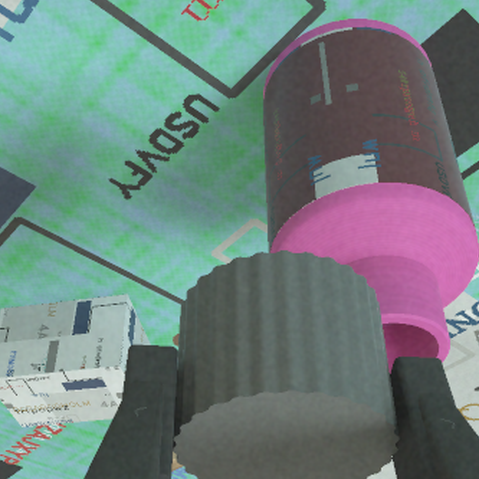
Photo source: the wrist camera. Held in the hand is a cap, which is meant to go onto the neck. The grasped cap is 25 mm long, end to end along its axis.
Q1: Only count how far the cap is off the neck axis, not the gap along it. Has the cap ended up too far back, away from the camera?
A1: No
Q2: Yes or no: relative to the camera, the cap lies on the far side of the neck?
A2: No
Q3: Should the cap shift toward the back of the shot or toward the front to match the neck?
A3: Toward the back
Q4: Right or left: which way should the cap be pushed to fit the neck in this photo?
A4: It should be pushed to the right.
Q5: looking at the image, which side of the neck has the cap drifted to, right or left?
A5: left
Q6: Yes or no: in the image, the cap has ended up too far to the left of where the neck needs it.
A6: Yes
